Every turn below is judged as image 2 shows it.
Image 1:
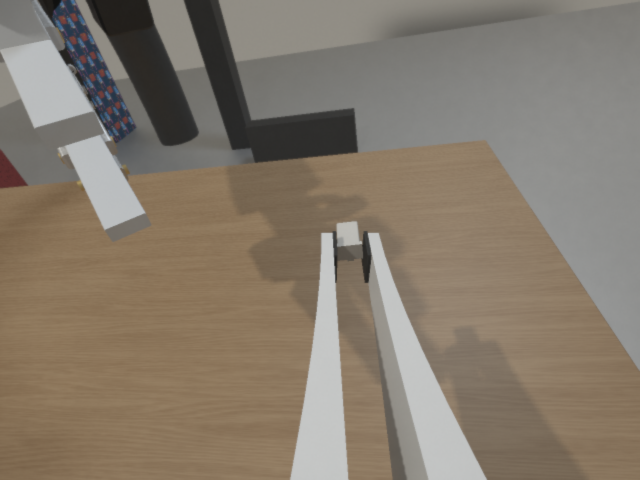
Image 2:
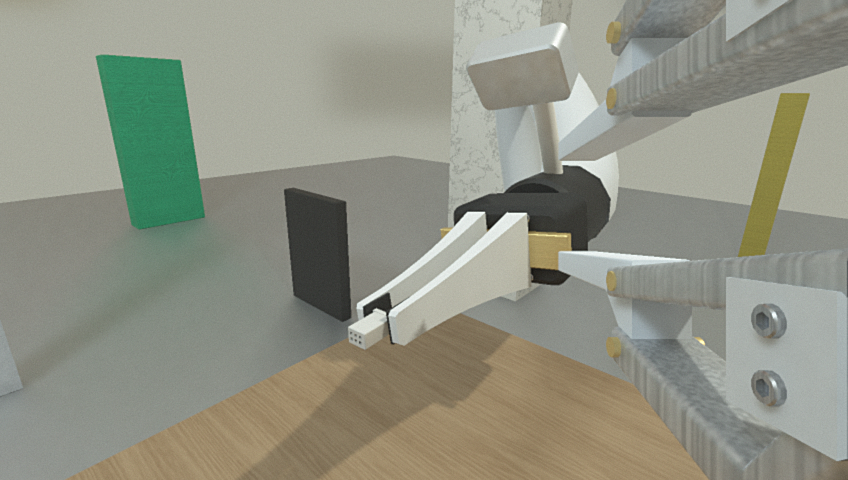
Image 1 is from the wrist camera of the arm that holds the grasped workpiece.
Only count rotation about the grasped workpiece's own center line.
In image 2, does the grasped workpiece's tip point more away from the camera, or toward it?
Toward
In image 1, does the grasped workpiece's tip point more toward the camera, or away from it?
Away
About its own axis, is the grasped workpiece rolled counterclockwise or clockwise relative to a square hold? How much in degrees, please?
Clockwise, 9°
